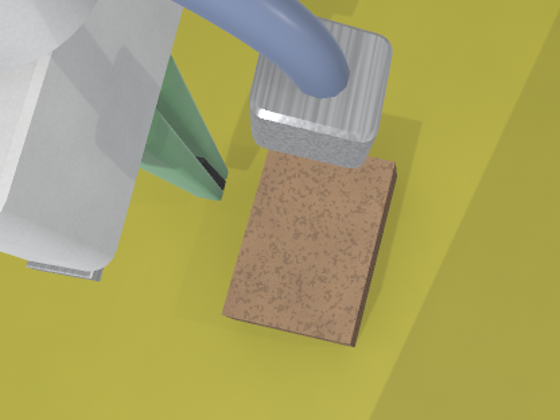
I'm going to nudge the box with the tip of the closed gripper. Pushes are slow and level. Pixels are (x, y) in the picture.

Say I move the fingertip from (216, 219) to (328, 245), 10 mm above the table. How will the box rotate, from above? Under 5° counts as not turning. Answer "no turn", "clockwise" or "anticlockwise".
no turn
